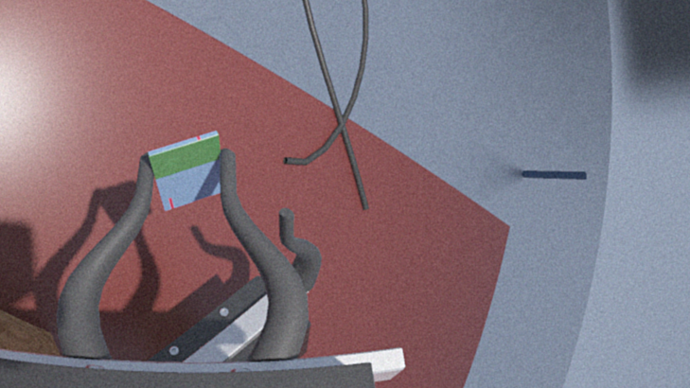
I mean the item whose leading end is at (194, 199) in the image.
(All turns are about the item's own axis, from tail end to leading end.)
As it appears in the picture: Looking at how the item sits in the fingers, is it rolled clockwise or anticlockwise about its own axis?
anticlockwise
